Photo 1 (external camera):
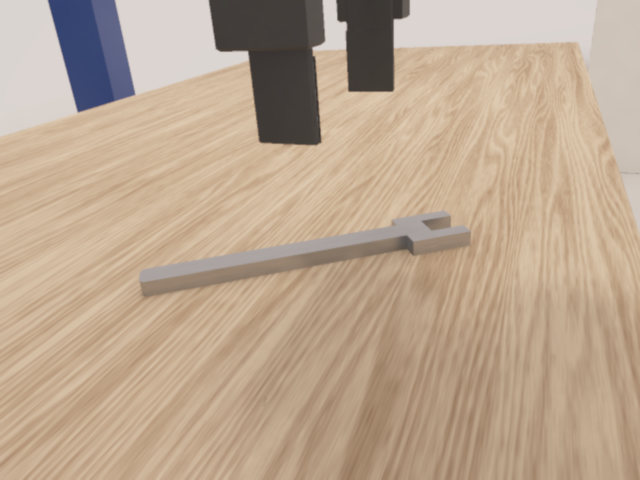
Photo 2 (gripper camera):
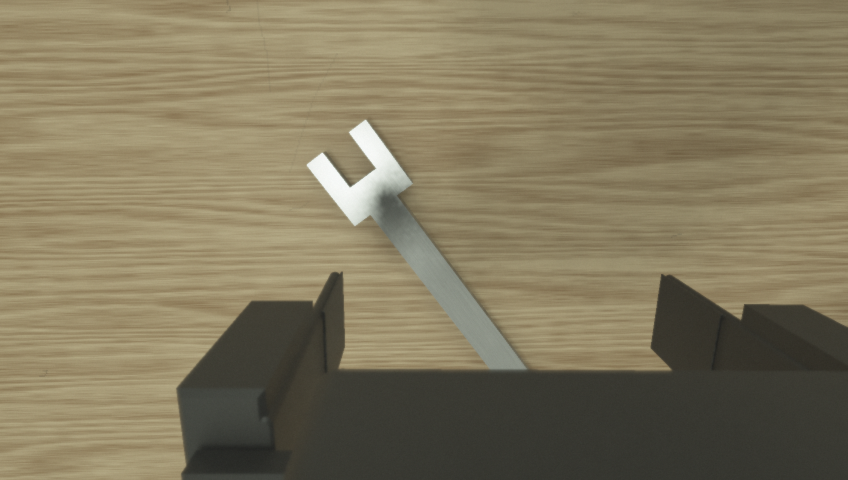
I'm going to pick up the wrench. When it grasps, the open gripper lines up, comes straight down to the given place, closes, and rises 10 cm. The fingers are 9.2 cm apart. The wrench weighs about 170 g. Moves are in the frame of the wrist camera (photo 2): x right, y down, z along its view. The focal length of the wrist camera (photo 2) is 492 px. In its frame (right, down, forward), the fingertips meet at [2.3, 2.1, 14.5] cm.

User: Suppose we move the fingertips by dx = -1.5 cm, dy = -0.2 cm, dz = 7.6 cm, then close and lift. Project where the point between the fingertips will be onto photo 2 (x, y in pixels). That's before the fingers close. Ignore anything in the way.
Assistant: [440, 282]

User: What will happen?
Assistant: It's held firmly, and lifts cleanly.

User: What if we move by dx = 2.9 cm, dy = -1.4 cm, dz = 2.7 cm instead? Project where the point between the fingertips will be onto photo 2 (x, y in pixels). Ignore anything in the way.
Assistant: [573, 259]

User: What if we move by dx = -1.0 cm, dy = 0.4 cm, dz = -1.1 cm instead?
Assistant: [470, 330]
